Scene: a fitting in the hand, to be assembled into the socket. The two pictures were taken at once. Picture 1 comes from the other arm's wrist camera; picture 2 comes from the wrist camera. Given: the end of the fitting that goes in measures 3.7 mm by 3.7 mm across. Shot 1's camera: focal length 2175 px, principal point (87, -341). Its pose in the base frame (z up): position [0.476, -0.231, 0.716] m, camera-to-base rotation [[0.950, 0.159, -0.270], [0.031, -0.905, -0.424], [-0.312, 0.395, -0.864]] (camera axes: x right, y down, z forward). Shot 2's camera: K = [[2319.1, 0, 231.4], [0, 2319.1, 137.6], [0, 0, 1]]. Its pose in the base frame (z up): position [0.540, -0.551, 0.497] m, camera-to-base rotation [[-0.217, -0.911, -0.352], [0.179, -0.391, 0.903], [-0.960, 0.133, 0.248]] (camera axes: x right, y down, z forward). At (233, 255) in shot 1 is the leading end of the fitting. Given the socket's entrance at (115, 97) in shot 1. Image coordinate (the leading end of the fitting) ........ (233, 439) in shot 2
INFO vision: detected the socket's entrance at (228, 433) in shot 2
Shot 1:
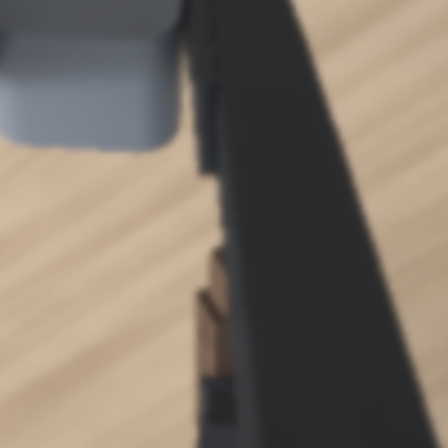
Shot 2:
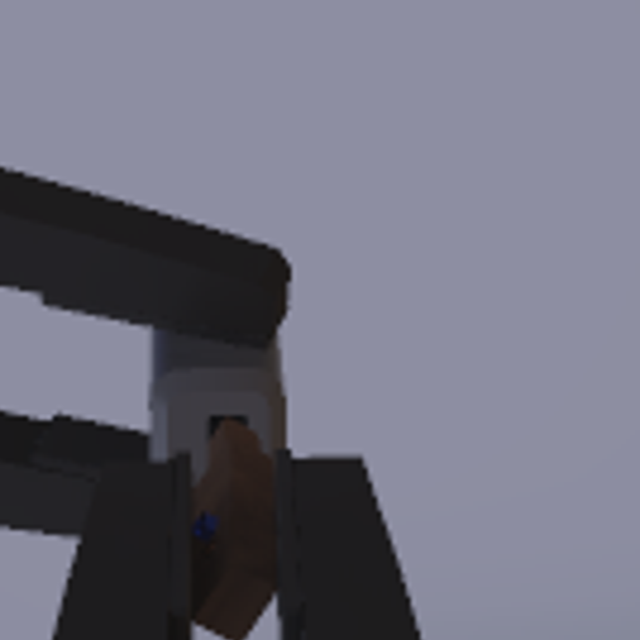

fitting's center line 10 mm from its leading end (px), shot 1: (231, 321)
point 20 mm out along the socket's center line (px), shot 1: (121, 237)
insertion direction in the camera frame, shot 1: [-0.04, -0.80, -0.60]
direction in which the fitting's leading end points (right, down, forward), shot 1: [-0.03, -0.81, -0.58]
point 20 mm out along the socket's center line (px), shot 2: (234, 535)
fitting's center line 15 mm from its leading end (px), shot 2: (234, 525)
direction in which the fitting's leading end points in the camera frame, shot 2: [-0.01, -0.36, 0.93]
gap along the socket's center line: 22 mm
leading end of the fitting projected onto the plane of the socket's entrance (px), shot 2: (226, 335)
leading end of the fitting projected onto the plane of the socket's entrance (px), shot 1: (234, 104)
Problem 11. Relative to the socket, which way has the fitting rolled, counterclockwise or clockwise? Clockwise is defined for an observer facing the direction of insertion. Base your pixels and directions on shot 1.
clockwise
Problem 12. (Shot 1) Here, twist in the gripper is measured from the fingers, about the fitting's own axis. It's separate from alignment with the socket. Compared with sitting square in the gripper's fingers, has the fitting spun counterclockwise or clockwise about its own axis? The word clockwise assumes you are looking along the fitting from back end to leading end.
clockwise
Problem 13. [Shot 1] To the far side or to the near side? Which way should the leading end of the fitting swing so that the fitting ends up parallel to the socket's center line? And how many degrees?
1° to the near side
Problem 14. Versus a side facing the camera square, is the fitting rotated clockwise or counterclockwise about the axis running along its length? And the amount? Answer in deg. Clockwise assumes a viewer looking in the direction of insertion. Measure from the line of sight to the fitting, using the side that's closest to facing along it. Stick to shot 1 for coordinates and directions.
Can't tell exactly from this view: somewhere between 33° clockwise and 1° counterclockwise. A closer look or another angle would help.
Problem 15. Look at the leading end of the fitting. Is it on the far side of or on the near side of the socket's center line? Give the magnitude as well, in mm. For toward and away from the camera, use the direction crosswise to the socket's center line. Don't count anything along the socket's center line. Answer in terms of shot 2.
11 mm to the near side
